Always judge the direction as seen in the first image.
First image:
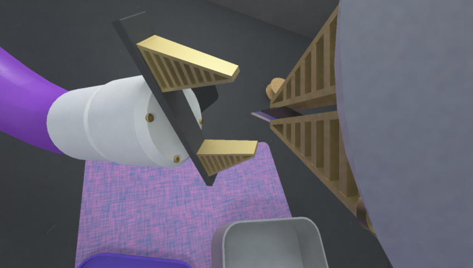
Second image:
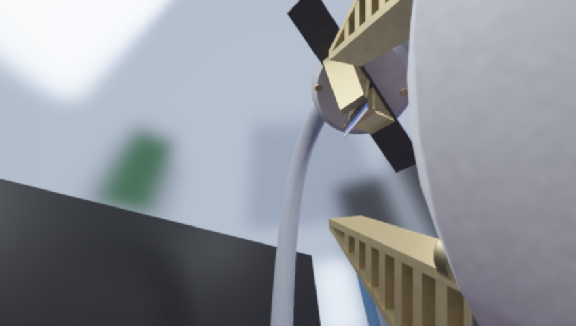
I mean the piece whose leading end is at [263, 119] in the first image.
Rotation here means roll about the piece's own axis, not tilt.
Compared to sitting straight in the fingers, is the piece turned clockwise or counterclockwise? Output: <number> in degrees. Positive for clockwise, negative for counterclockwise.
19.8
